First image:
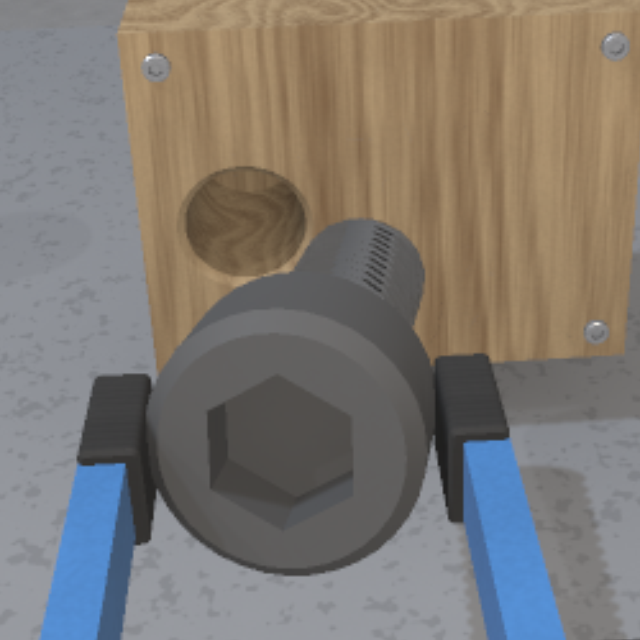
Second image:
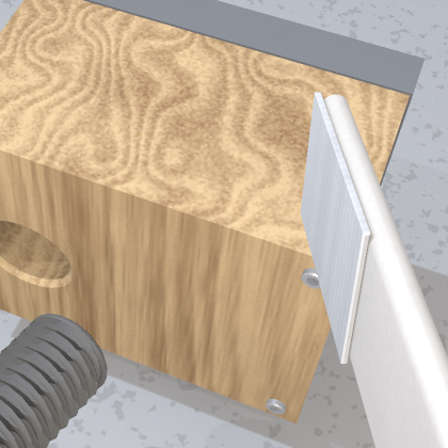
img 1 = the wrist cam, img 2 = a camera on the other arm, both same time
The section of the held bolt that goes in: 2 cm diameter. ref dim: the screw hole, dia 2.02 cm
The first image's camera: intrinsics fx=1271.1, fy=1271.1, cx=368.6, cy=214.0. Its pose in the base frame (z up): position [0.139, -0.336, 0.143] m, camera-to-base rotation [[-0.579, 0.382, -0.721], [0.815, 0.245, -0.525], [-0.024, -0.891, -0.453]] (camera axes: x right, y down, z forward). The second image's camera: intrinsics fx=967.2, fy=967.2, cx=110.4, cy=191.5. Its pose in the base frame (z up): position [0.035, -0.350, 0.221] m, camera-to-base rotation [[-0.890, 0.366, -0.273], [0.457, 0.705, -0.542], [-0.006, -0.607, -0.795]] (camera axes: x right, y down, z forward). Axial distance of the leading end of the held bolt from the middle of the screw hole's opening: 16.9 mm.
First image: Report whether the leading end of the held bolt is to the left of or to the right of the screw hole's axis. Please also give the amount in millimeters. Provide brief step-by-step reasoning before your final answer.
Tip at (363, 276), screw hole at (245, 228)
Gap along the axis ≈ 16.9 mm
Pushed straight in, it lands at (356, 227)
Its miss has a component of 111.0 px right
Scale that way ≈ 5.98 px/mm
Offset = 111.0 / 5.98 = 18.6 mm
Answer: 18.6 mm right
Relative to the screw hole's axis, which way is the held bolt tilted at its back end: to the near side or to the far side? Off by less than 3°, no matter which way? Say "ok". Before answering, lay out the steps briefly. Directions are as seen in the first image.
Tip at (363, 276)
50 mm back along its center line: (306, 397)
If it were straight, that would be at (389, 481)
The difference has a component of 77.0 px to the near side
At about 6.78 px/mm, that's 77.0 / 6.78 = 11.4 mm
Its back end leans asin(11.4 / 50) = 13° that way, so its tip points to the far side
Answer: Near side
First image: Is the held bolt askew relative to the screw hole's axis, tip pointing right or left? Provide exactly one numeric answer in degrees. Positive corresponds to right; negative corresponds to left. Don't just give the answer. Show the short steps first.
Tip at (363, 276)
50 mm back along its center line: (306, 397)
If it were straight, that would be at (389, 481)
The difference has a component of 79.8 px left
At about 8.35 px/mm, that's 79.8 / 8.35 = 9.6 mm
Its back end leans asin(9.6 / 50) = 11° that way, so its tip points right
Answer: 11
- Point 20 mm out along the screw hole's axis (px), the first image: (243, 288)
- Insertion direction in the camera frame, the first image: [-0.07, -0.45, 0.89]
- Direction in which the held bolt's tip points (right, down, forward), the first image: [0.13, -0.24, 0.96]
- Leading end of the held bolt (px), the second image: (70, 350)
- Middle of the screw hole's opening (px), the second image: (25, 255)
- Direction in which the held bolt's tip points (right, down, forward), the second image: [0.56, -0.50, 0.66]
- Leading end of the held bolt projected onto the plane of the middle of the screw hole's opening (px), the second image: (103, 285)
